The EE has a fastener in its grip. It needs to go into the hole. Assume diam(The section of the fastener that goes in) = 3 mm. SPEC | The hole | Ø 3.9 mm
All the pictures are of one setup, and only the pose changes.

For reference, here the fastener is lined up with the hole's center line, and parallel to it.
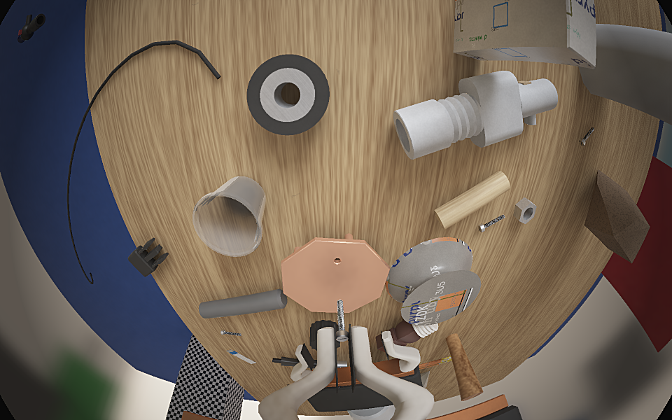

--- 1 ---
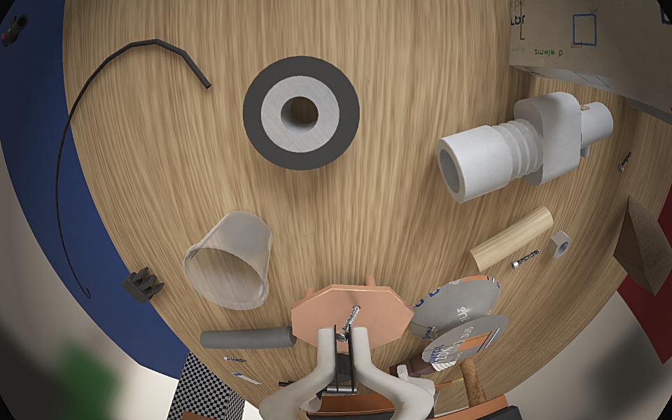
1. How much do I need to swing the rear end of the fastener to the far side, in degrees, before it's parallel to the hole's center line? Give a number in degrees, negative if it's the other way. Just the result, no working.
14
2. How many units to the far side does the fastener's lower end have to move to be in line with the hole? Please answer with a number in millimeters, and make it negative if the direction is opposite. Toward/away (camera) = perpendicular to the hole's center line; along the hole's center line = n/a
1
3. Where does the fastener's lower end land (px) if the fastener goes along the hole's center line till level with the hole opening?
(356, 306)
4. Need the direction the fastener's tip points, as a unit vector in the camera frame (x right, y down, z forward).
[0.40, -0.30, 0.87]

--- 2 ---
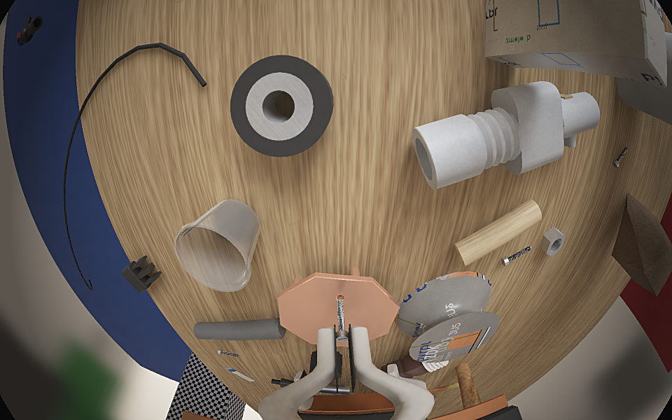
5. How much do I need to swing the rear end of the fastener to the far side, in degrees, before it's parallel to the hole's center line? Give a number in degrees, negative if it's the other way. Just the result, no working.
-2
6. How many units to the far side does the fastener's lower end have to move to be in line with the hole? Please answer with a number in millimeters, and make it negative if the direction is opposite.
3
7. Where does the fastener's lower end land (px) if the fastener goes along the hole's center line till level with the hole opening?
(340, 295)
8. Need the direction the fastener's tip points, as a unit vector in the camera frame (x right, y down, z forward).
[-0.04, -0.51, 0.86]

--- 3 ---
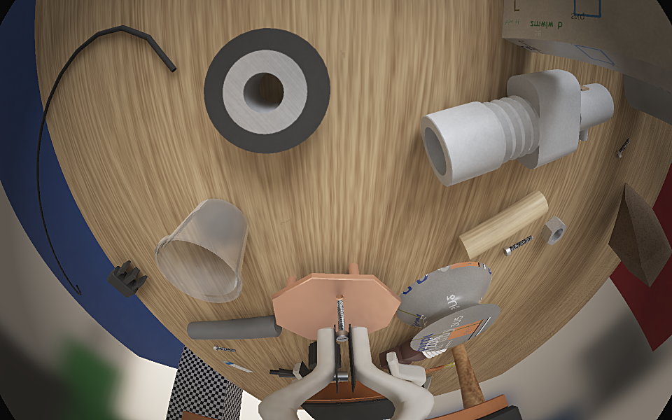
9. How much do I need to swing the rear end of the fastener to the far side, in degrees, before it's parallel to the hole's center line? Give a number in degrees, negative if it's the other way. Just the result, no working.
5
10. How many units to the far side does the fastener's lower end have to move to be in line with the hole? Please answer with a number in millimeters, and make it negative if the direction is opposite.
-3
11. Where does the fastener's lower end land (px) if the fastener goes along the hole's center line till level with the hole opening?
(339, 300)
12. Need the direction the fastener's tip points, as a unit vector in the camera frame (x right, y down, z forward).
[-0.04, -0.51, 0.86]

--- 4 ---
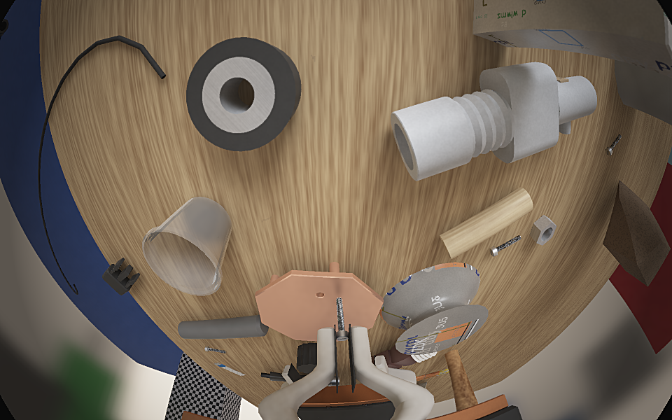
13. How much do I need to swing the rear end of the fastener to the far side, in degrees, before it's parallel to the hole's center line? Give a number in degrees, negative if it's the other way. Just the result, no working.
-4
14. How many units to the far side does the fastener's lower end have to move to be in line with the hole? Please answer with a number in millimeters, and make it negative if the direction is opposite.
-1
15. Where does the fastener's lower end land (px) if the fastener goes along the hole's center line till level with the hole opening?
(338, 296)
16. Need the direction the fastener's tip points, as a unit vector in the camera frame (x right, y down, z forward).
[-0.06, -0.60, 0.80]

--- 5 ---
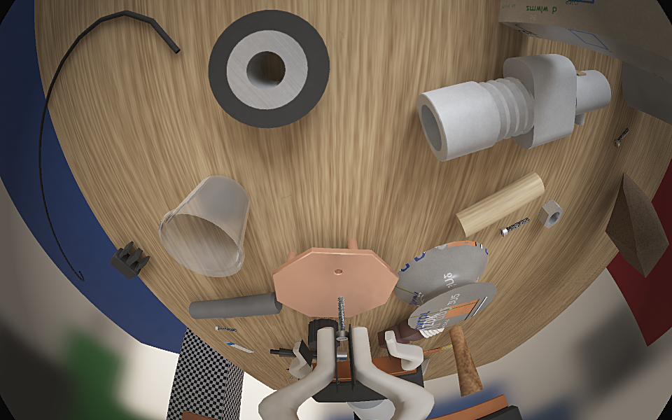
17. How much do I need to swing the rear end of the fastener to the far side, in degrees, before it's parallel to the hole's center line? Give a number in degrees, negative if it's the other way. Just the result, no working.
0
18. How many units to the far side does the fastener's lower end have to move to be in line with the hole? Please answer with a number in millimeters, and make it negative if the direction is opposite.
-6
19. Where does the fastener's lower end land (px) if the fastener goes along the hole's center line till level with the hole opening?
(339, 279)
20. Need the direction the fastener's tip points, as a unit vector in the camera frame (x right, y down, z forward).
[-0.01, -0.63, 0.78]

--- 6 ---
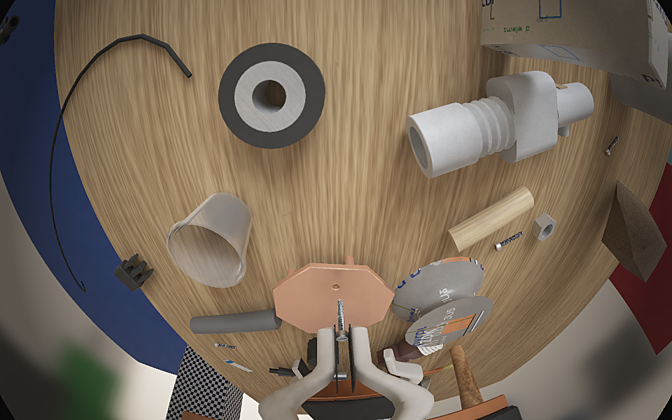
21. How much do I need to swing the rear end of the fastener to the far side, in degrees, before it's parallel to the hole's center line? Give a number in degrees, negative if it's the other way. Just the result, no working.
2
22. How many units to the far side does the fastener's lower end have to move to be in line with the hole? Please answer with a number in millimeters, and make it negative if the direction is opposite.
-1
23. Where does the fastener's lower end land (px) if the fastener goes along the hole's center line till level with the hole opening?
(339, 288)
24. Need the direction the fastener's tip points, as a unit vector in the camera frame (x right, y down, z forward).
[-0.04, -0.51, 0.86]

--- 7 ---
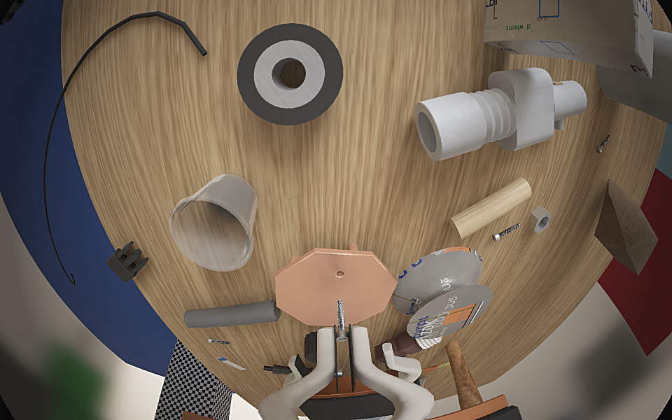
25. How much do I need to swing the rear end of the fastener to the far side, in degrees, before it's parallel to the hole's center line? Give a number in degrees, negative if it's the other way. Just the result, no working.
2
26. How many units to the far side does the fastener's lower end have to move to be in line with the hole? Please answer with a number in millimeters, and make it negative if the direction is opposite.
-7
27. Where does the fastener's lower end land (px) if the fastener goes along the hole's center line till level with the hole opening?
(338, 283)
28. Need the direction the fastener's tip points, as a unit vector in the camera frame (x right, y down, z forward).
[-0.04, -0.51, 0.86]
